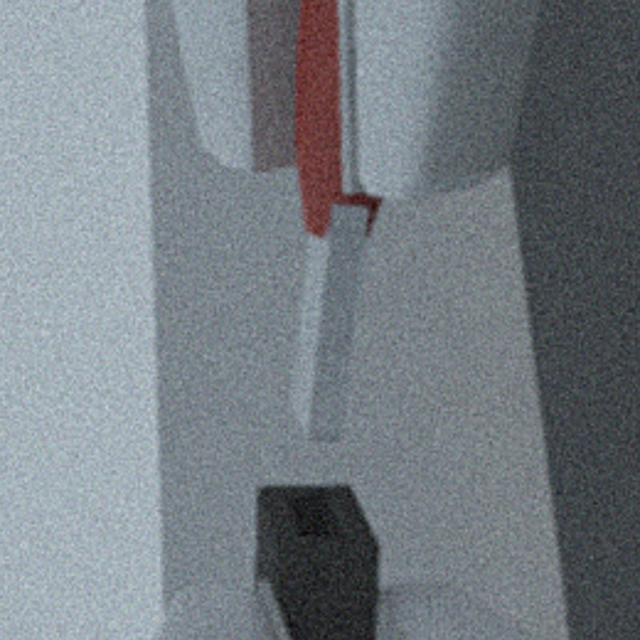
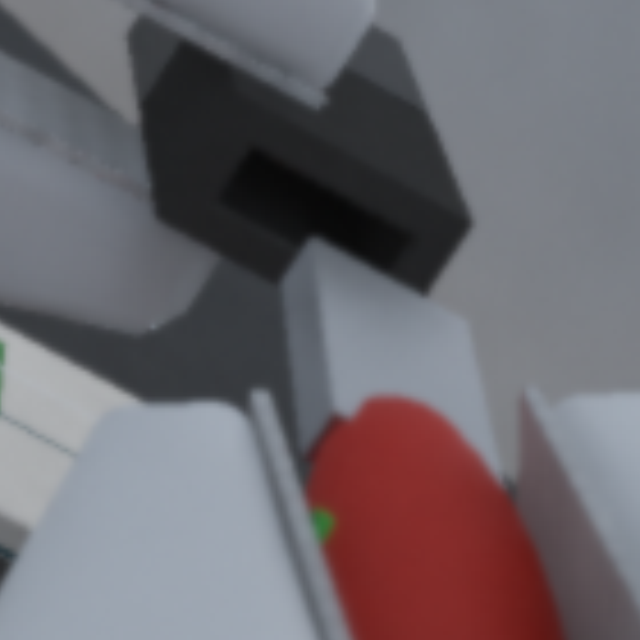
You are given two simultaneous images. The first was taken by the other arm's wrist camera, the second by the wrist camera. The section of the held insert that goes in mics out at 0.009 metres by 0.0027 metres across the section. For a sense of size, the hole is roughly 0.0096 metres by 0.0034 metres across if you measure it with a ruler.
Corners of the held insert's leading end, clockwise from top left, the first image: (292, 407), (323, 408), (340, 441), (307, 439)
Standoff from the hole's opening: 0.0067 m
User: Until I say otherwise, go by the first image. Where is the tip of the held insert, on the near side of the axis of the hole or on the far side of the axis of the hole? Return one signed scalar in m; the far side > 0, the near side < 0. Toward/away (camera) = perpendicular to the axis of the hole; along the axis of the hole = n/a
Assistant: 0.0027
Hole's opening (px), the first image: (316, 514)
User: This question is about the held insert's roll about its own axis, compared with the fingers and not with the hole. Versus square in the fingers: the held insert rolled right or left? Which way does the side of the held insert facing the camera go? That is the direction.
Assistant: Left
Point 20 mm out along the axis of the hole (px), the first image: (323, 270)
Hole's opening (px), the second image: (315, 221)
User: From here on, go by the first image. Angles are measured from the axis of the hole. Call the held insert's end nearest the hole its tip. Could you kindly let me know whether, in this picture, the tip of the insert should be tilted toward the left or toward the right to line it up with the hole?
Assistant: The tip should be tilted toward the right.
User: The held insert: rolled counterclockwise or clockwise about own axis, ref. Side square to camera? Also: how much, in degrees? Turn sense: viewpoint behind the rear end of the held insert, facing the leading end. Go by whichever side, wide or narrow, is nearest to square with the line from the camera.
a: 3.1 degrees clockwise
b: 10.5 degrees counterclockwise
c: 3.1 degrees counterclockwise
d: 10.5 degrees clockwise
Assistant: b
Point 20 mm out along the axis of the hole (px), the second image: (358, 375)
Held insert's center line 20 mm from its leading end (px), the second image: (407, 496)
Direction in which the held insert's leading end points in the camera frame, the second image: [0.00, -0.35, 0.94]
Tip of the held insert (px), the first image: (315, 423)
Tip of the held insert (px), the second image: (373, 298)
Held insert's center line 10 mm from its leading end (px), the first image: (328, 302)
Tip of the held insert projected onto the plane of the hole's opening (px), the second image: (358, 249)
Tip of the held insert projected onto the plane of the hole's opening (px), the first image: (313, 502)
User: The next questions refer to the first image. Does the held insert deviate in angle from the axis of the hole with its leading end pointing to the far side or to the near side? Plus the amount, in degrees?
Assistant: 0.8 degrees to the near side
